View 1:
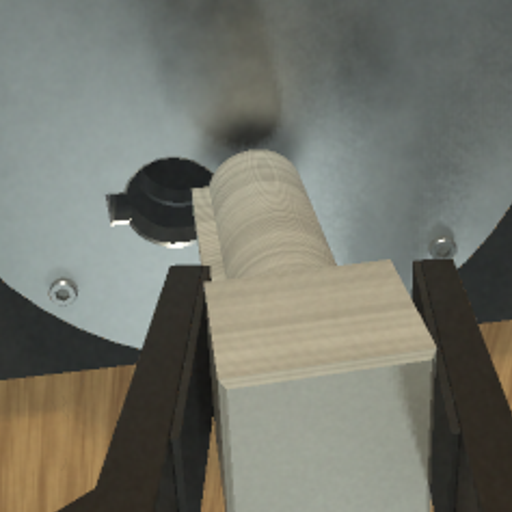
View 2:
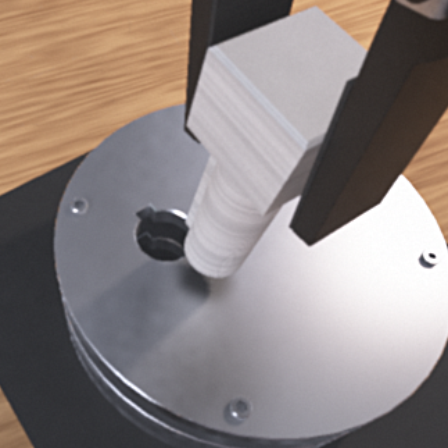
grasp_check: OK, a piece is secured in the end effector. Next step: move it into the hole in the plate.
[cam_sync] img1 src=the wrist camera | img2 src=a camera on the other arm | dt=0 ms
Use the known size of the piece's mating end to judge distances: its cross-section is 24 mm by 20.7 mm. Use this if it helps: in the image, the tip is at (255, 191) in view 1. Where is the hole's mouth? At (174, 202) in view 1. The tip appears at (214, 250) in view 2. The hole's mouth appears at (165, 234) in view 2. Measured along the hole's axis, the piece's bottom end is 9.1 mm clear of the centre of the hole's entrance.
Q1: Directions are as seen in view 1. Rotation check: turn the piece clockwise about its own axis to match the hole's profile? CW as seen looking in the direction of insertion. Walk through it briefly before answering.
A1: Across its tip, its midline runs from (202, 197) to (306, 186)
Matched to the hole, that would run from (203, 199) to (306, 183)
So it's rolled about 3° clockwise
Final answer: No
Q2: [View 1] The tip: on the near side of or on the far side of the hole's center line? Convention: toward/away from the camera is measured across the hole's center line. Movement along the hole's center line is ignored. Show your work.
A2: View 1: tip at (255, 191), hole at (174, 202)
View 2: tip at (214, 250), hole at (165, 234)
Let g be the gap along the axis, d the offset away from view 1's camera, and s the offset to the right in view 1
s ≈ 17.9 mm
In view 1 it looks -4.0 mm out along the axis: 0.48 g + 0.88 d - 0.08 s = -4.0
In view 2 it looks -2.7 mm out along the axis: 0.56 g - 0.51 d - 0.65 s = -2.7
Solving: g = 8.9 mm, d = -7.8 mm
Final answer: Near side
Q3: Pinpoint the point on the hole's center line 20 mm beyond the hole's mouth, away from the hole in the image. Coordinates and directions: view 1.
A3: (168, 248)
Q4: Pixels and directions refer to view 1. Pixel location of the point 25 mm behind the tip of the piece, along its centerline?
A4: (272, 250)
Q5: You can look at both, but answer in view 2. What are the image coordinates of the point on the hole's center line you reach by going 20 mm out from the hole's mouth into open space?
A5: (171, 201)
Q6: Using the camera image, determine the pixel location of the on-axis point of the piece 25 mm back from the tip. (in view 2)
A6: (235, 211)
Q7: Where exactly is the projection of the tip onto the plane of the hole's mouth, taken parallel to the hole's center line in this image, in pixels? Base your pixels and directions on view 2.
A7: (209, 263)
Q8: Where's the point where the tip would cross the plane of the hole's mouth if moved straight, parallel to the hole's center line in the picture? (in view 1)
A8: (253, 173)
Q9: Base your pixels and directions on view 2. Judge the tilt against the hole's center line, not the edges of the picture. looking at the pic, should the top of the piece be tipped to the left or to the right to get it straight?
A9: left
